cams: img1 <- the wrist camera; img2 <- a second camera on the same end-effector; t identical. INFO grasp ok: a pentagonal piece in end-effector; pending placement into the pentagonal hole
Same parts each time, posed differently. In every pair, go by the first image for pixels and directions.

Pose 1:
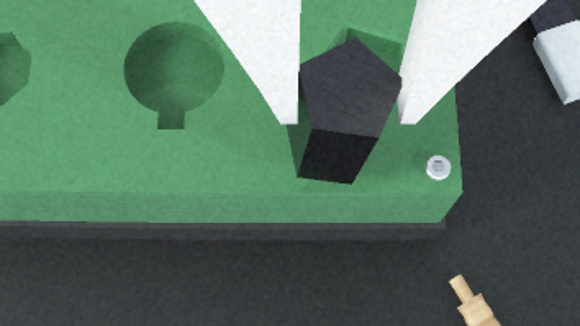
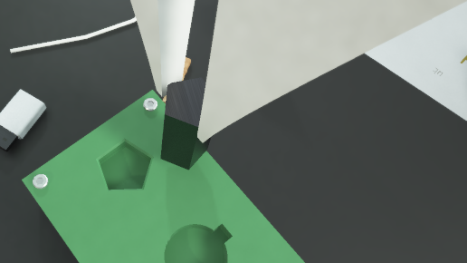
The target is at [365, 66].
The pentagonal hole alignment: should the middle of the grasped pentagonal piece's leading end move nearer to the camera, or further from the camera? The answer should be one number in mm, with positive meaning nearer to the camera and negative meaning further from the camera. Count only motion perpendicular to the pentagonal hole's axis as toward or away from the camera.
-23
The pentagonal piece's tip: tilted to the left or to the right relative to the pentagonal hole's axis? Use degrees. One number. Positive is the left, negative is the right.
3
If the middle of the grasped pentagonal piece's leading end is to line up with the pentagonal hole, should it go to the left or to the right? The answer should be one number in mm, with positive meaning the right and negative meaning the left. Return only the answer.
4

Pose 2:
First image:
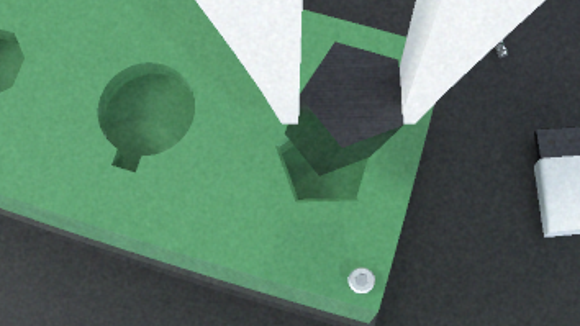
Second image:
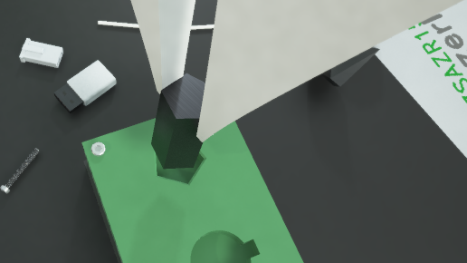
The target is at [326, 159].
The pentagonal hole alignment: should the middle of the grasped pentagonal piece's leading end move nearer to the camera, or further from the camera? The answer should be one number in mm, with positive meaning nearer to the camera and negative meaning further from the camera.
2
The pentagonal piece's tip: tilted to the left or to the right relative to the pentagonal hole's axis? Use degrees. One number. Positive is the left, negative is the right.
6
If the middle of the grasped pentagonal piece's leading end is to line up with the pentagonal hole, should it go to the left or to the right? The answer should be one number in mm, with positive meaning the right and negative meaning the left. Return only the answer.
0

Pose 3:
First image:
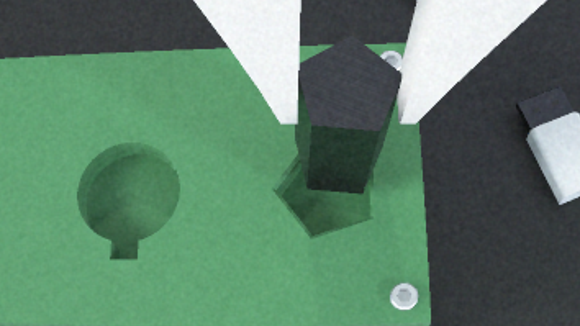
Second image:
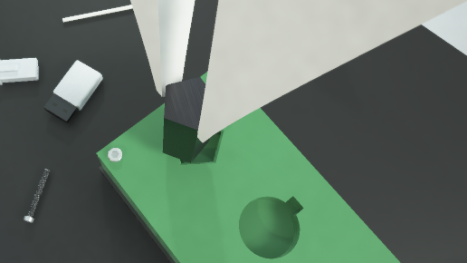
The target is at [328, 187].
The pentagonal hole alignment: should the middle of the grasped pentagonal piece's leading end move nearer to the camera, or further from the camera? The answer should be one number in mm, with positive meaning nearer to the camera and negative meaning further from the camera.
5
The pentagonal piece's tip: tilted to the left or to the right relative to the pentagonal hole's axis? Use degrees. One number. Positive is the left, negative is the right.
3
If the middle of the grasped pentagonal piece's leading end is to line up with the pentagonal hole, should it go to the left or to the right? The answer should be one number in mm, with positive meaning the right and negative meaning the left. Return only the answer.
-2

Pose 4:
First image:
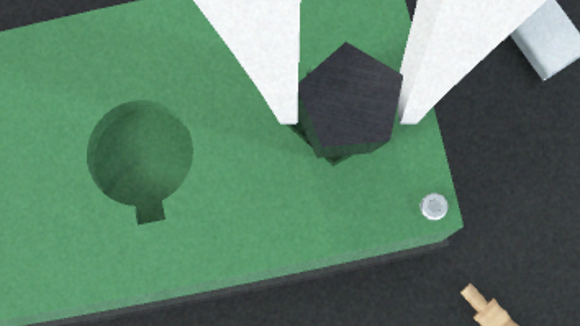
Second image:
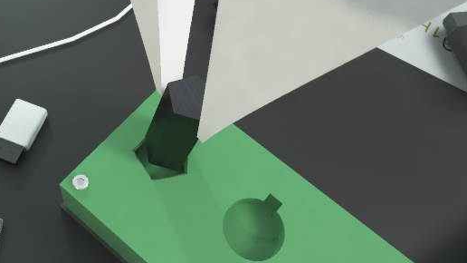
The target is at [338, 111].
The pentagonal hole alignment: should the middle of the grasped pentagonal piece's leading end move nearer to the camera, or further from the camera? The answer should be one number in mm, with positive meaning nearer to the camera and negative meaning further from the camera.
-2
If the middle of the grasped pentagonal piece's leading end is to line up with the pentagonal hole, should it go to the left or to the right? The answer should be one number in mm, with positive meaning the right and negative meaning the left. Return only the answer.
-1

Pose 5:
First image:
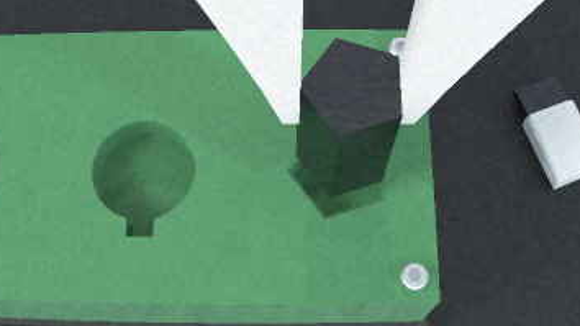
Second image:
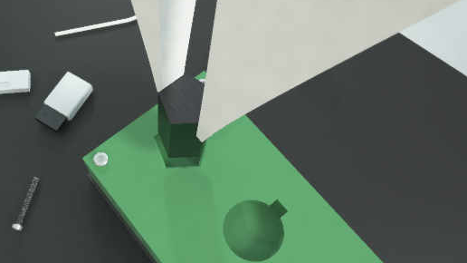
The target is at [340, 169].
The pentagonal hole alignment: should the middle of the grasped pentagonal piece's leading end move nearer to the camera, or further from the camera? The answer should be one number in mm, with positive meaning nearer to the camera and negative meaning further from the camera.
0
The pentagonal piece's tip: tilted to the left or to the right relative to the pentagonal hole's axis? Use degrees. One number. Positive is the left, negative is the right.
0
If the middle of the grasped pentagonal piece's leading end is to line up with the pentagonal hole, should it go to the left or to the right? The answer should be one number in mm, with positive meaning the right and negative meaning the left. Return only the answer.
0
